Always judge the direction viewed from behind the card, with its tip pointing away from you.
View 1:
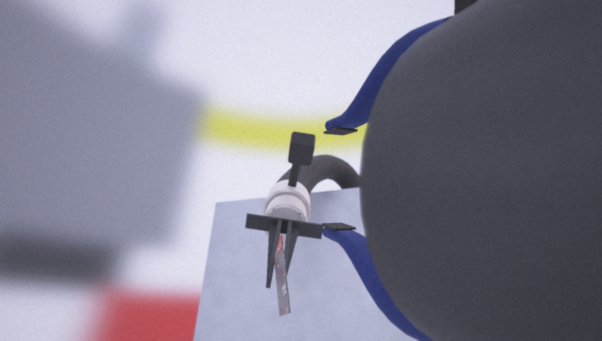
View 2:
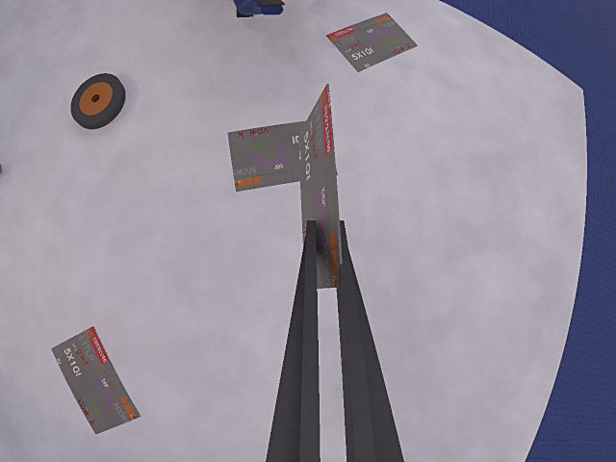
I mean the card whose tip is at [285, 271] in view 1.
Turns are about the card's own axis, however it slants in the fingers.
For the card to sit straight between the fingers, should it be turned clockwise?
no
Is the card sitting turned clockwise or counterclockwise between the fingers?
clockwise
